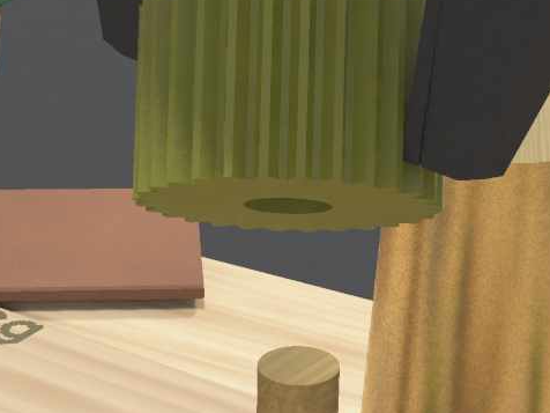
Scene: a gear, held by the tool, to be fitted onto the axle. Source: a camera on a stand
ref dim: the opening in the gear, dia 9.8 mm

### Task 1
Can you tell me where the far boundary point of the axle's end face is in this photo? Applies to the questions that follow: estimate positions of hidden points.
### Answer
(298, 346)

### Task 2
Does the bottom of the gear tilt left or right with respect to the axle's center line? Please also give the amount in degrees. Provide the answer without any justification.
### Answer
0.4 degrees left

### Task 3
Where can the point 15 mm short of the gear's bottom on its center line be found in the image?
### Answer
(291, 71)

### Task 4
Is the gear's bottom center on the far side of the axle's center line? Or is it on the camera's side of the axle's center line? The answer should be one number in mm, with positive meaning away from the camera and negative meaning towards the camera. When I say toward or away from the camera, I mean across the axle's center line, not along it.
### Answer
-1.1

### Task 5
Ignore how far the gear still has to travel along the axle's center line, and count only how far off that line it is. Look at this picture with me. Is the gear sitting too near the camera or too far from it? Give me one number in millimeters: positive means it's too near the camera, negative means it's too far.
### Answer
+1.1 mm

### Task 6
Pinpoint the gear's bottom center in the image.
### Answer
(288, 206)

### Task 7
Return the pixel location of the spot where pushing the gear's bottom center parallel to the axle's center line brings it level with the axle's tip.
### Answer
(284, 369)

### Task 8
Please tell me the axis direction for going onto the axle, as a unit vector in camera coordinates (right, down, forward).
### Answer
[-0.04, 0.88, 0.47]

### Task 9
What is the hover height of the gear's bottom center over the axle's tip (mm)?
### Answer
20.3

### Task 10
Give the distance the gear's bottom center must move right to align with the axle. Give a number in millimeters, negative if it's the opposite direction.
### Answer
+1.6

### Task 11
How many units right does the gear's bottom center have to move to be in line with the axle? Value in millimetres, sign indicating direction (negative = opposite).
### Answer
+1.6

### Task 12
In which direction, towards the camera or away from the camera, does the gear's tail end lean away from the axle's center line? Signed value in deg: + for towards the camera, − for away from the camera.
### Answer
-34.3

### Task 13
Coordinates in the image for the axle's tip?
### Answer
(298, 365)

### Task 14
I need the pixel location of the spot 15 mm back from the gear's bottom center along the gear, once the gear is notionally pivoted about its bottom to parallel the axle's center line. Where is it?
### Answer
(290, 76)
